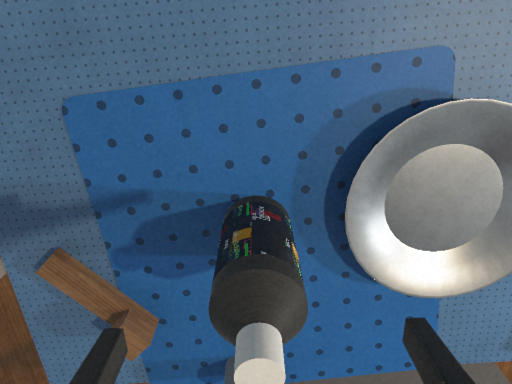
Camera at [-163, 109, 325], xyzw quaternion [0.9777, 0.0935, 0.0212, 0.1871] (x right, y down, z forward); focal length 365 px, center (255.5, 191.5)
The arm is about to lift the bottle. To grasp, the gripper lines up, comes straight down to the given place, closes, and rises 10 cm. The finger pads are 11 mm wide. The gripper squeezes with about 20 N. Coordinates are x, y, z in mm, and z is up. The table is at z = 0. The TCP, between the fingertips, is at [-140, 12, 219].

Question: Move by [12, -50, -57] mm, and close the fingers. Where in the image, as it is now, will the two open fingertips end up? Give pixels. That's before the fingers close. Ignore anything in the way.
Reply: [174, 333] and [355, 327]

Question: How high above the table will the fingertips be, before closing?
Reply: 162 mm

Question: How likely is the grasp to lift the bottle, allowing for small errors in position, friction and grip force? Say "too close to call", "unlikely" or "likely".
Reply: unlikely

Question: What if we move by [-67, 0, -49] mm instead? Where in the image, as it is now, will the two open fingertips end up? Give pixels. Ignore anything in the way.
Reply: [18, 244] and [232, 236]

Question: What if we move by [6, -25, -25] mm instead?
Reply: [153, 342] and [377, 334]

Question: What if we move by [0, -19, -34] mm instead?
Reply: [146, 316] and [362, 308]

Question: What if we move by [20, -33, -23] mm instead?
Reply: [180, 363] and [402, 355]

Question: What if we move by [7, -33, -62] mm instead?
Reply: [170, 304] and [353, 297]

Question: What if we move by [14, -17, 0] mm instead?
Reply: [158, 377] and [422, 368]

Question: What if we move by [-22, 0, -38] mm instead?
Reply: [105, 271] and [327, 263]
